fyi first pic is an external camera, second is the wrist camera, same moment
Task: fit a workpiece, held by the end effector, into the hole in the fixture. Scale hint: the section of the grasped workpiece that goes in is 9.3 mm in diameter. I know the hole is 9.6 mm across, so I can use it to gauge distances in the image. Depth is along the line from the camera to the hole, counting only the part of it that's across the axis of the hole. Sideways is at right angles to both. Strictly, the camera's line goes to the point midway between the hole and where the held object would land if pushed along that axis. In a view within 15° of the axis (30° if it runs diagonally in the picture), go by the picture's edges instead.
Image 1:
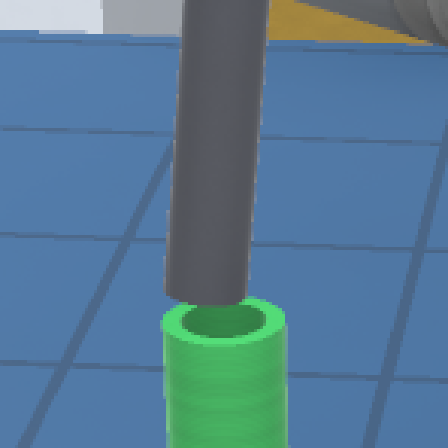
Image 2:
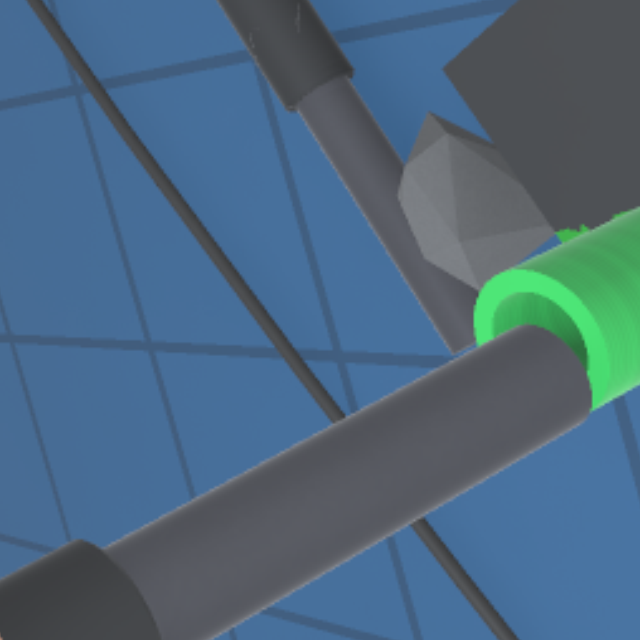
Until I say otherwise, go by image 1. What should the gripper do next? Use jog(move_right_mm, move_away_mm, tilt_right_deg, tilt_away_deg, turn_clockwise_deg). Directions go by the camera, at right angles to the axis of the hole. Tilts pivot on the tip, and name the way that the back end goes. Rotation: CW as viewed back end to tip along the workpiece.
jog(1.9, -2.1, -6, -2, 0)
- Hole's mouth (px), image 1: (223, 320)
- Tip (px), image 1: (205, 290)
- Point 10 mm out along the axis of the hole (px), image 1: (220, 235)
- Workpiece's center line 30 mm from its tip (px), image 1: (224, 27)
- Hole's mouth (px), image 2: (538, 344)
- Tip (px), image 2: (545, 375)
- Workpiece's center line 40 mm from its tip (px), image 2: (165, 589)
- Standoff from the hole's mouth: 2.6 mm
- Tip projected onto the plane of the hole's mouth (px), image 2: (565, 365)
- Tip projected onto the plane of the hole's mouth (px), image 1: (206, 312)
